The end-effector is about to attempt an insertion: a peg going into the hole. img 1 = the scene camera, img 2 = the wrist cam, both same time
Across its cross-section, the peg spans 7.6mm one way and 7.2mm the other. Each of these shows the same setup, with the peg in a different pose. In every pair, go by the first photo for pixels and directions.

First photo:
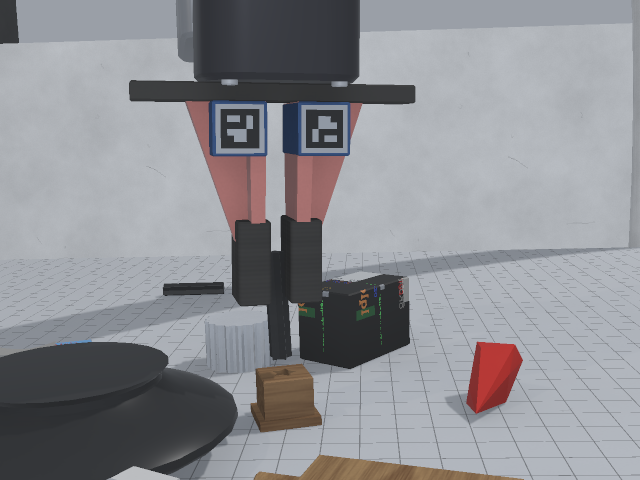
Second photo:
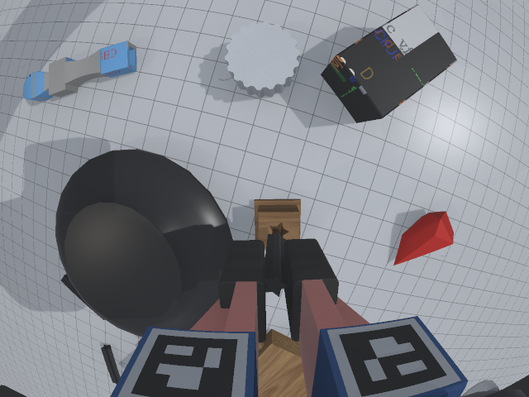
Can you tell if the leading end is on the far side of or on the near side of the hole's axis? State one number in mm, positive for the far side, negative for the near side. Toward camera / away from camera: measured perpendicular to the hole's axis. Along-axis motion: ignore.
-1
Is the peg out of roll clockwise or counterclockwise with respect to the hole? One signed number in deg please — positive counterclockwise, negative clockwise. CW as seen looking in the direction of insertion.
0
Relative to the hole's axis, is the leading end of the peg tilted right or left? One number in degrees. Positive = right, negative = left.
2
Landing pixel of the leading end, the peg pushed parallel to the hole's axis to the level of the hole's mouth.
(281, 373)
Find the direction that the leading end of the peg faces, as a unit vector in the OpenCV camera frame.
[0.06, 0.99, 0.14]

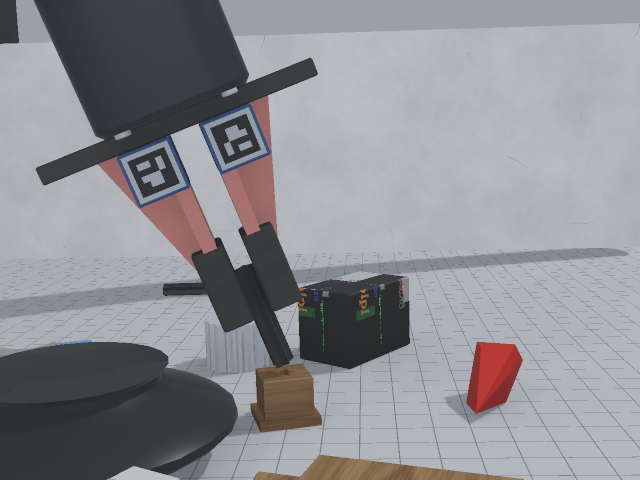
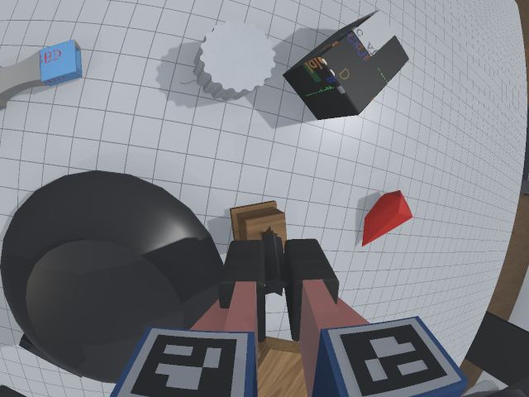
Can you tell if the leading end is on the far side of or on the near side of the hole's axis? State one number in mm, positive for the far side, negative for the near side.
0
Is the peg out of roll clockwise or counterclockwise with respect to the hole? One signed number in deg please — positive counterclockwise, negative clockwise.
4
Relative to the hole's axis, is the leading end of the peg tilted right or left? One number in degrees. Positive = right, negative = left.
20
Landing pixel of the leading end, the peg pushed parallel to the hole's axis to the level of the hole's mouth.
(284, 372)
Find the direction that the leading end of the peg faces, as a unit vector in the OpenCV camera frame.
[0.36, 0.91, 0.21]
